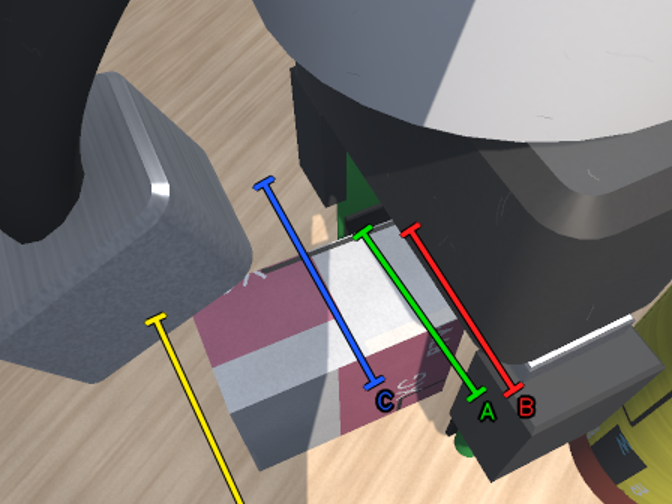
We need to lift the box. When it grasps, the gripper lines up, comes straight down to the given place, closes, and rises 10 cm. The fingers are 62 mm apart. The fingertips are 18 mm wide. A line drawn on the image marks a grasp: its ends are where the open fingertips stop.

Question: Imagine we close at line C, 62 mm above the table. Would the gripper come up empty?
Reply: Yes.
